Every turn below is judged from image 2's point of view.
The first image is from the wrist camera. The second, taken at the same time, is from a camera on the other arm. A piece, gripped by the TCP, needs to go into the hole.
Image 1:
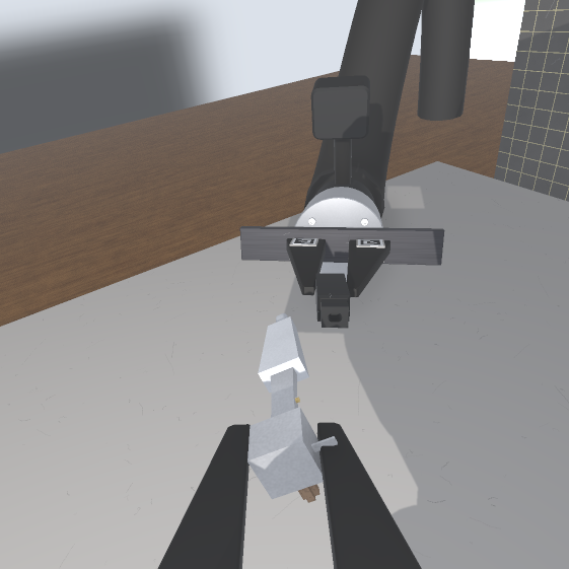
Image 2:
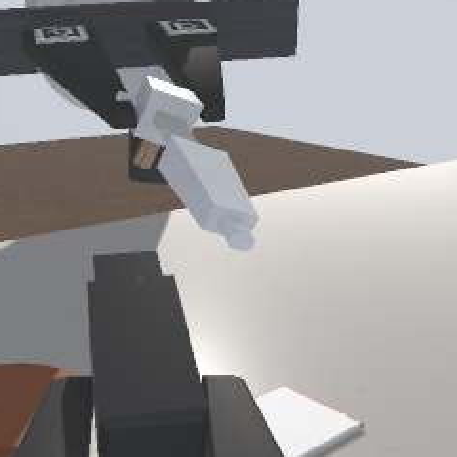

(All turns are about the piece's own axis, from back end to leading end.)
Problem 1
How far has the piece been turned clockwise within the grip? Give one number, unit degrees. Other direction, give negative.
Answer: 24
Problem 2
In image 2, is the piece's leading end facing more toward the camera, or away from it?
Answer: toward
